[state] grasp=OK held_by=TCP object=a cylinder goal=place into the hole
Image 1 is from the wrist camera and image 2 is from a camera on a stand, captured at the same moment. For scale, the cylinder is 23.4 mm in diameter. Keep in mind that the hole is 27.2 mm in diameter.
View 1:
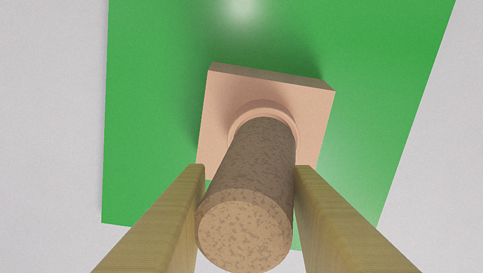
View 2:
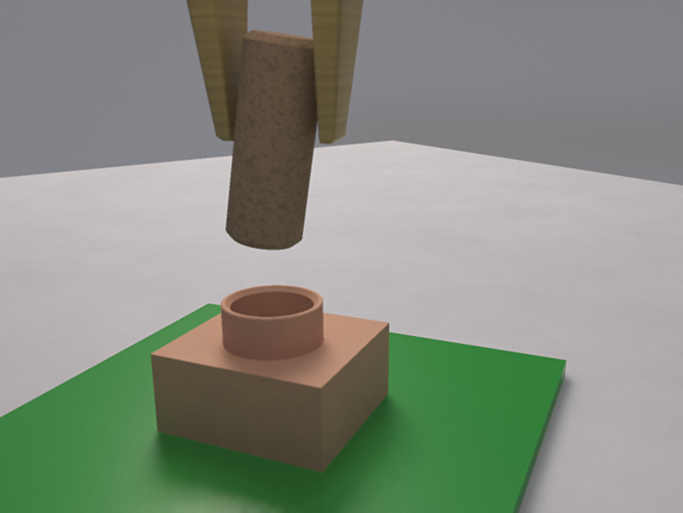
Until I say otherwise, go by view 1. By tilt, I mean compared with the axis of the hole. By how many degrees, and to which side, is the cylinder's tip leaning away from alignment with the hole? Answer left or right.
9 degrees, right
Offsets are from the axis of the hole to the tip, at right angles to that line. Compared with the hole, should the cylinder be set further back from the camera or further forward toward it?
Further back
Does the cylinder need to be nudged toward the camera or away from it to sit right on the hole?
Away from it
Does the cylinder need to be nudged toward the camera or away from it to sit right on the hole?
Away from it
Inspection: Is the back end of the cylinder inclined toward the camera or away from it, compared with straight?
The back end is inclined 2° toward the camera.
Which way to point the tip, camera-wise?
Toward the camera.
